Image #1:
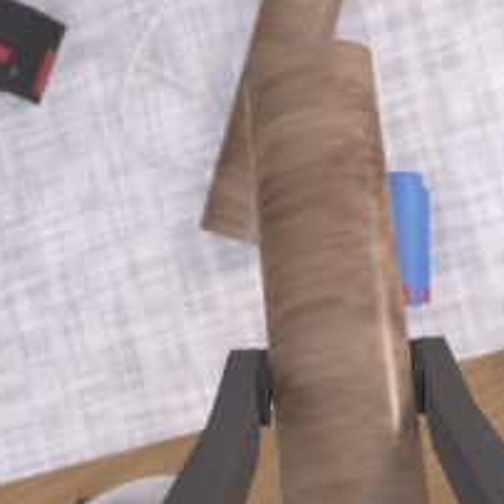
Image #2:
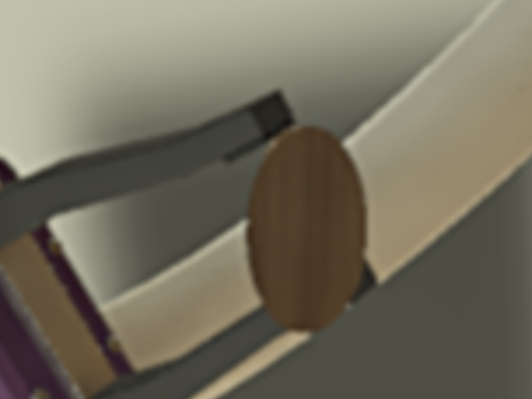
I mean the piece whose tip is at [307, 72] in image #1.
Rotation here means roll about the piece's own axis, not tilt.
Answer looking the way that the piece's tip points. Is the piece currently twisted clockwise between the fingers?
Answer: no
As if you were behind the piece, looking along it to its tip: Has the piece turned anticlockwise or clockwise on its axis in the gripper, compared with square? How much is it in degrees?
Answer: anticlockwise, 29.7 degrees
